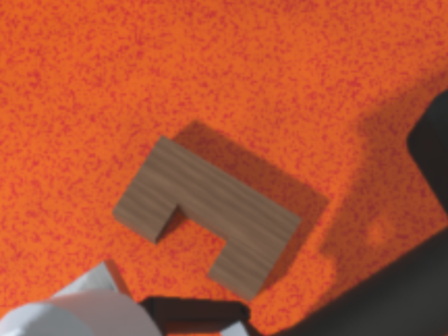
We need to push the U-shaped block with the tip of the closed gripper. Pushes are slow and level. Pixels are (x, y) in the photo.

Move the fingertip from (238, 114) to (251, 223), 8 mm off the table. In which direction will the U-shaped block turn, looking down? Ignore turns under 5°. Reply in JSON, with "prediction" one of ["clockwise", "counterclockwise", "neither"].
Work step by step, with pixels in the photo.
In the photo, it goes mostly down.
The center of mass is at (208, 215).
The push's line passes right of the center of mass.
Pushing down, right of the center of mass, turns it clockwise.
Answer: {"prediction": "clockwise"}
